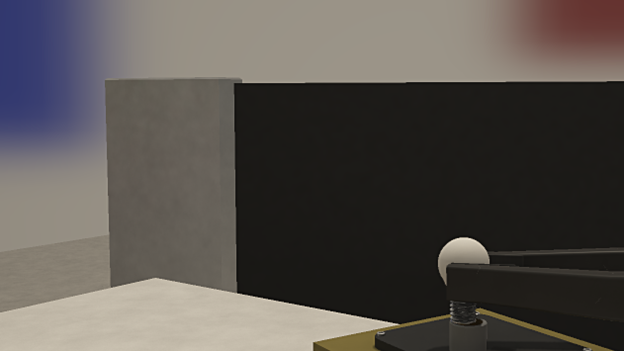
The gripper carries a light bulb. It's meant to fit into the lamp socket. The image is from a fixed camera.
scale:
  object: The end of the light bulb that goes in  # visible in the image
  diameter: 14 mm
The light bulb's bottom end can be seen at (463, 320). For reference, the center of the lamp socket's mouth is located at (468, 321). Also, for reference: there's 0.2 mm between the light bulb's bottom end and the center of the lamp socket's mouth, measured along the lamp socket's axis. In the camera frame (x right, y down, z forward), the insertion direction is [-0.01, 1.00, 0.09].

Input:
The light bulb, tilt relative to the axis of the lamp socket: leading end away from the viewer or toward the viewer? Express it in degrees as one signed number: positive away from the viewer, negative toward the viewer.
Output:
0
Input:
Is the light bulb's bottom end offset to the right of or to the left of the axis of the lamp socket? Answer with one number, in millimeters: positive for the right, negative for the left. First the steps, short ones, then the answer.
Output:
Leading end at (463, 320), lamp socket at (468, 321)
Gap along the axis ≈ 0.2 mm
Pushed straight in, it lands at (463, 321)
Its miss has a component of 5.2 px to the left
Scale that way ≈ 1.93 px/mm
Offset = 5.2 / 1.93 = 2.7 mm
So: -2.7
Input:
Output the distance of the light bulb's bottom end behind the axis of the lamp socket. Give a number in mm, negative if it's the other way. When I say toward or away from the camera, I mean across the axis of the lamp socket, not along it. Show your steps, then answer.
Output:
Leading end at (463, 320), lamp socket at (468, 321)
Gap along the axis ≈ 0.2 mm
Pushed straight in, it lands at (463, 321)
Its miss has a component of 0.2 px away from the viewer
Scale that way ≈ 0.53 px/mm
Offset = 0.2 / 0.53 = 0.4 mm
So: 0.4
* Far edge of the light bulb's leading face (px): (463, 317)
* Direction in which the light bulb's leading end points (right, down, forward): [-0.01, 1.00, 0.09]
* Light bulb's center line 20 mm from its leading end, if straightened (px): (463, 283)
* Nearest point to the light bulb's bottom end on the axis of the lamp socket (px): (468, 321)
